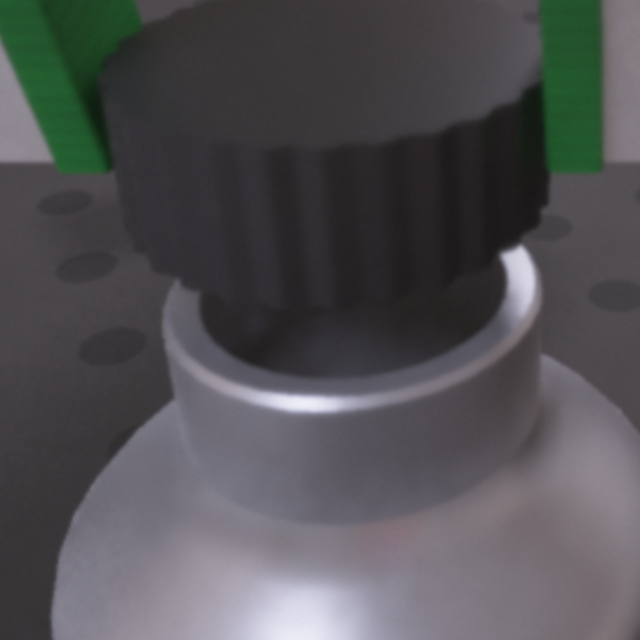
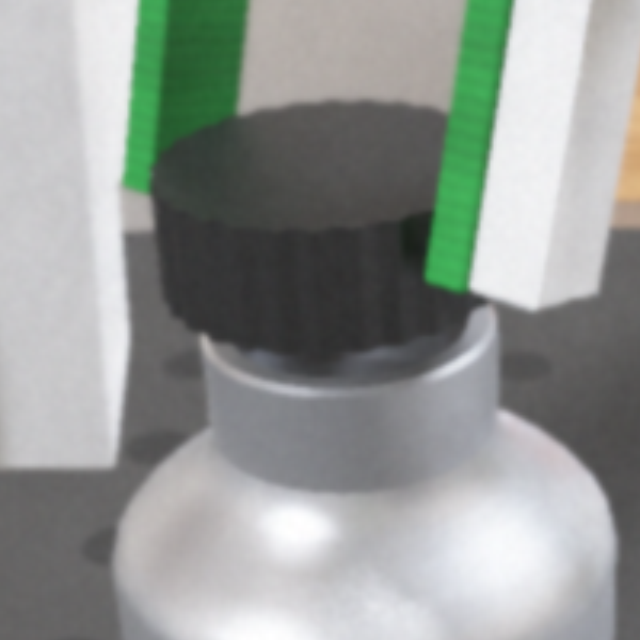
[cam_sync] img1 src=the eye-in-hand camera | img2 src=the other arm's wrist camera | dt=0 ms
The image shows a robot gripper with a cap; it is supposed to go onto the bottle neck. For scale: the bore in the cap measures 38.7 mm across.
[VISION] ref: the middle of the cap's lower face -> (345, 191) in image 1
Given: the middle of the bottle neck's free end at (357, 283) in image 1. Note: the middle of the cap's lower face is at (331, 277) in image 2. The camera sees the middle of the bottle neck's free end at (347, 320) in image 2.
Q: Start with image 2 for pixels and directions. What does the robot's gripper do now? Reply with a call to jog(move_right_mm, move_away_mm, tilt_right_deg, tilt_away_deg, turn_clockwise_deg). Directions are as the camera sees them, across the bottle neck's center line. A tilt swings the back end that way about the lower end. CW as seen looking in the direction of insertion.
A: jog(1.7, 4.4, 0, 0, 0)
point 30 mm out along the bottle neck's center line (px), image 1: (335, 7)
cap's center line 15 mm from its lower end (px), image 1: (334, 56)
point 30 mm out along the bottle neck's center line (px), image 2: (333, 97)
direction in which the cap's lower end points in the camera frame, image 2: [0.07, 0.86, 0.51]
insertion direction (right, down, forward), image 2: [0.07, 0.86, 0.51]
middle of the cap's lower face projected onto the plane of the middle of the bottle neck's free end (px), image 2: (335, 337)
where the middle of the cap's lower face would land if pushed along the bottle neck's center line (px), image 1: (351, 259)
